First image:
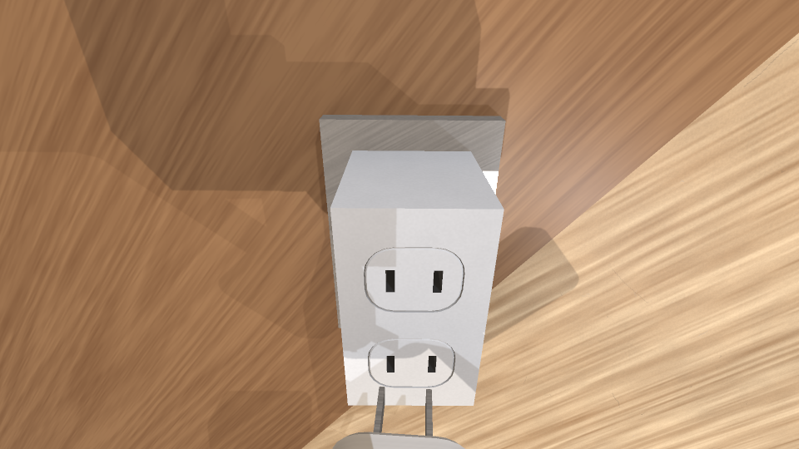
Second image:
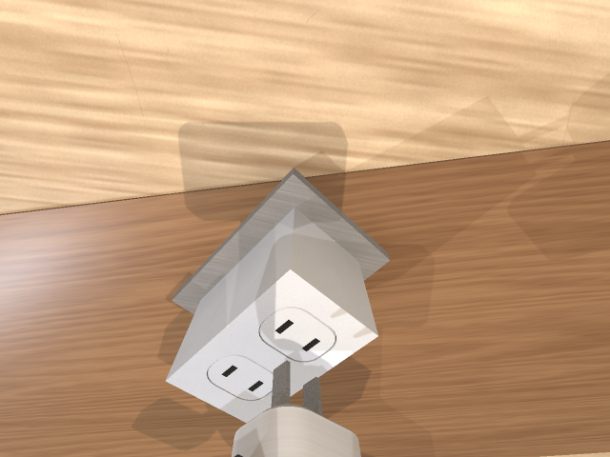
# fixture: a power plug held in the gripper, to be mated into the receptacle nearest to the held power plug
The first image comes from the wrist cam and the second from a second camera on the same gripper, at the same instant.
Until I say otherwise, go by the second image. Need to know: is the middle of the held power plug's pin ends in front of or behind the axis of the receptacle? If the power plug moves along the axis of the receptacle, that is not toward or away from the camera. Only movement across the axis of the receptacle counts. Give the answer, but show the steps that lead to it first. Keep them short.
The second image: tip at (296, 373), receptacle at (297, 336)
The first image: tip at (405, 394), receptacle at (411, 364)
Let g be the gap along the axis, d the offset away from the second image's camera, and s the offset to the right in the second image
s ≈ 0.0 mm
In the second image it looks 11.3 mm out along the axis: 0.73 g + 0.68 d = 11.3
In the first image it looks 7.8 mm out along the axis: 0.75 g - 0.51 d + 0.41 s = 7.8
Solving: g = 12.5 mm, d = 3.2 mm
Final answer: Behind

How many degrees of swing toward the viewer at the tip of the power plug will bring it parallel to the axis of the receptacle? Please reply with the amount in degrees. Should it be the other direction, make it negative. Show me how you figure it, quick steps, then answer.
If it were straight, the power plug would be seen about 53° from end-on
It's seen about 56° from end-on
Its back end leans 56 - 53 = 3° away from the viewer, so its tip points toward the viewer
Final answer: -3

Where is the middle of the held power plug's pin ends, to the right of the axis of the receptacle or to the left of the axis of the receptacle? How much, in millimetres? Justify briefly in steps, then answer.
Tip at (296, 373), receptacle at (297, 336)
Gap along the axis ≈ 12.5 mm
Pushed straight in, it lands at (297, 342)
Its miss has a component of 0.1 px to the left
Scale that way ≈ 2.83 px/mm
Offset = 0.1 / 2.83 = 0.0 mm
Final answer: 0.0 mm
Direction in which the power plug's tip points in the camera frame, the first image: [0.06, -0.46, 0.89]
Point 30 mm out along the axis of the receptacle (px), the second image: (295, 422)
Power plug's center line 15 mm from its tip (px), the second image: (297, 421)
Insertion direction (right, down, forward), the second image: [0.00, -0.47, 0.88]
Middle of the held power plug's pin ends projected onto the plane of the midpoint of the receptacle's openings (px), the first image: (404, 358)
